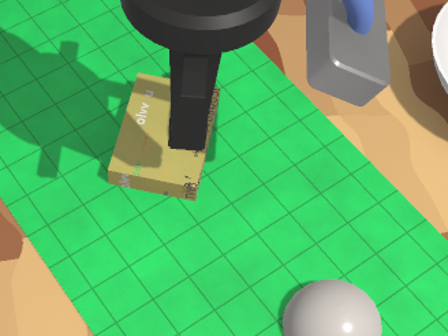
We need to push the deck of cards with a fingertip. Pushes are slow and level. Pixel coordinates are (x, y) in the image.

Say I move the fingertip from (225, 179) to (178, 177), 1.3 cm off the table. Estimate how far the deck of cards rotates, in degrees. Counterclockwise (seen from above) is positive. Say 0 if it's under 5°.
-23

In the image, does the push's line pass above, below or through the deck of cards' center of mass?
Below it

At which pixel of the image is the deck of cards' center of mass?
(165, 135)
